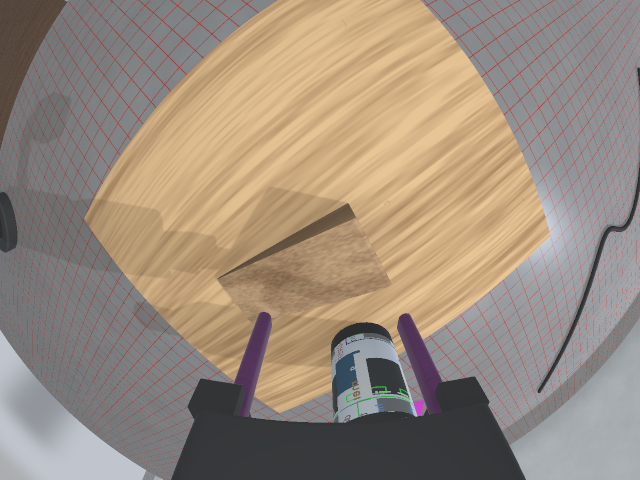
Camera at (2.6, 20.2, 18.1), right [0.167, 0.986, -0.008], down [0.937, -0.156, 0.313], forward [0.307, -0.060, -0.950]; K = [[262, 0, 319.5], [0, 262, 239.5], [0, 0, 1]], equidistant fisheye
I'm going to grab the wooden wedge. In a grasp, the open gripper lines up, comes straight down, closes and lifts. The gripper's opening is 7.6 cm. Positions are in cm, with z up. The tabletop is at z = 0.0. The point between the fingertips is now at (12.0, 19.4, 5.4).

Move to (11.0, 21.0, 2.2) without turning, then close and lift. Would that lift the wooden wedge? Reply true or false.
false

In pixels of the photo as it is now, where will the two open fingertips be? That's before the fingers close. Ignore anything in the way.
(298, 279) and (407, 280)

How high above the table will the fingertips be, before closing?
2.2 cm
